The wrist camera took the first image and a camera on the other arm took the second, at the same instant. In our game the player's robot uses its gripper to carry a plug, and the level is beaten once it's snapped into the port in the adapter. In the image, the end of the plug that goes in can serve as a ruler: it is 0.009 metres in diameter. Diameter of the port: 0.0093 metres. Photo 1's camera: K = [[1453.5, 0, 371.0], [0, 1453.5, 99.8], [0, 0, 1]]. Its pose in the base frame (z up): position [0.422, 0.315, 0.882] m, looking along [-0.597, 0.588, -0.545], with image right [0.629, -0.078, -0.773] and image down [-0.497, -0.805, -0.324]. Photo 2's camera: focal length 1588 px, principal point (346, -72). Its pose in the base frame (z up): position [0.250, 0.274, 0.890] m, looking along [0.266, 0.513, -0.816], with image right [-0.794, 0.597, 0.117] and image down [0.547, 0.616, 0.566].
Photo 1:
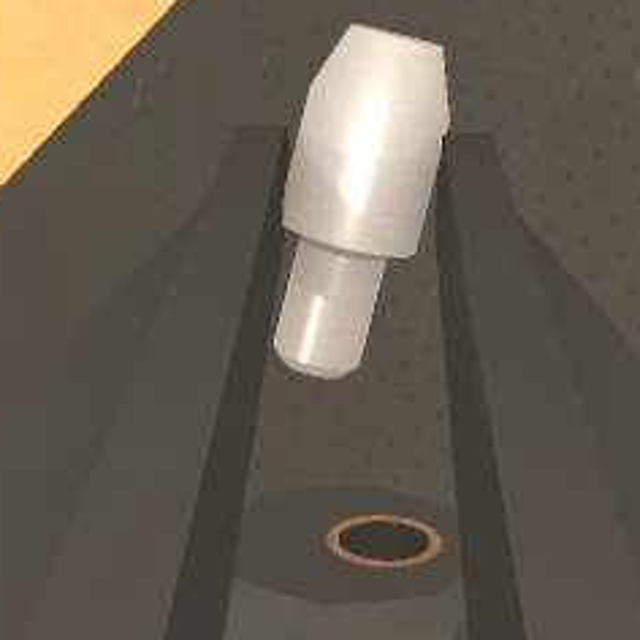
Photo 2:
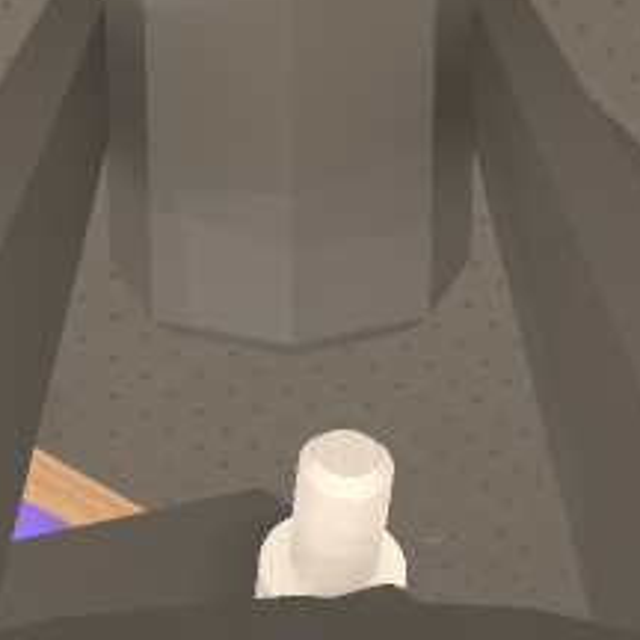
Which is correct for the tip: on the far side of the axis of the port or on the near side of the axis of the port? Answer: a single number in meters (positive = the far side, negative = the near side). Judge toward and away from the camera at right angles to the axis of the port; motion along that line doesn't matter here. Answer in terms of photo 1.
0.0034
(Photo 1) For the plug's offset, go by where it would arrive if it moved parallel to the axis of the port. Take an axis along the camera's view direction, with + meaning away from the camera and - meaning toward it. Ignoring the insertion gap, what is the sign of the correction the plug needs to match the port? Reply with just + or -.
-
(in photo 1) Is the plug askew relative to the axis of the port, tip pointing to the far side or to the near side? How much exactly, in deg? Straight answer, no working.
3° to the near side
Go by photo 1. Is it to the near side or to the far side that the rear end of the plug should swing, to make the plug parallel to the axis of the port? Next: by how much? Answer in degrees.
3° to the near side
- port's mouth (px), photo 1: (384, 540)
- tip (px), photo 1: (313, 366)
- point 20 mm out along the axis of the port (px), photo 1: (390, 349)
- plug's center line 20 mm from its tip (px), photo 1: (361, 177)
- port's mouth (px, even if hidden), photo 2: (268, 268)
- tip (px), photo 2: (347, 453)
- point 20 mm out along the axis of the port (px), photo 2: (269, 460)
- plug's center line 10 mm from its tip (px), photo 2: (337, 533)
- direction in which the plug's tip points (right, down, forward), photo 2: [0.10, -0.91, -0.40]
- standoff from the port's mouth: 0.0169 m
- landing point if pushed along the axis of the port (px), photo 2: (348, 286)
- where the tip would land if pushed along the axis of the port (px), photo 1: (309, 524)
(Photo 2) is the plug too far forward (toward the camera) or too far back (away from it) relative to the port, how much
too far forward, 4.1 mm
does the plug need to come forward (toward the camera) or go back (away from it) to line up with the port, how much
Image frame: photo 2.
back, 4.1 mm
